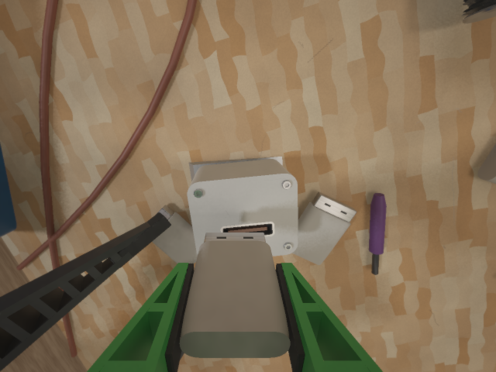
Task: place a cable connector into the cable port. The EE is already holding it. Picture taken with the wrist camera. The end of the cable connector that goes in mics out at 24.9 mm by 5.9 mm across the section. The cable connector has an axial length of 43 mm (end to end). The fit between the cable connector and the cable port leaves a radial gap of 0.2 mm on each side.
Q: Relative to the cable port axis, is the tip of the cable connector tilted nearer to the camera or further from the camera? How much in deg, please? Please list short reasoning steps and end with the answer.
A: Tip at [234, 237]
30 mm back along its center line: [234, 300]
If it were straight, that would be at [238, 293]
The difference has a component of 6.7 px further from the camera
At about 2.67 px/mm, that's 6.7 / 2.67 = 2.5 mm
Its back end leans asin(2.5 / 30) = 5° that way, so its tip points nearer to the camera
=> 5° nearer

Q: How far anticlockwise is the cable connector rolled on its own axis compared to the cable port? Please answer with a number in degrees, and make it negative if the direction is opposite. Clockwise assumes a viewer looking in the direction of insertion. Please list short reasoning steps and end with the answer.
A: Across its tip, its midline runs from [205, 237] to [263, 237]
Matched to the cable port, that would run from [206, 239] to [263, 235]
So it's rolled about 5° clockwise
=> -5

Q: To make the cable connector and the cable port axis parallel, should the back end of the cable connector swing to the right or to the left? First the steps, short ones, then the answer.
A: Tip at [234, 237]
30 mm back along its center line: [234, 300]
If it were straight, that would be at [238, 293]
The difference has a component of 5.0 px to the left
At about 3.33 px/mm, that's 5.0 / 3.33 = 1.5 mm
Its back end leans asin(1.5 / 30) = 3° that way, so its tip points to the right
=> Right

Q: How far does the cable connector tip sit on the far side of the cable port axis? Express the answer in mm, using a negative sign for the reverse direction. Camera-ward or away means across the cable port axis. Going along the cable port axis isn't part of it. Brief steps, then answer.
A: Tip at [234, 237], cable port at [247, 231]
Gap along the axis ≈ 16.2 mm
Pushed straight in, it lands at [233, 219]
Its miss has a component of 13.2 px nearer to the camera
Scale that way ≈ 1.77 px/mm
Offset = 13.2 / 1.77 = 7.5 mm
=> -7.5

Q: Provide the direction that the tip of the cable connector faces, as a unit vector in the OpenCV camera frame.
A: [0.00, -0.37, 0.93]

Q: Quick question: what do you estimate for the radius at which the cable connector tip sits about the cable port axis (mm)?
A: 9.8
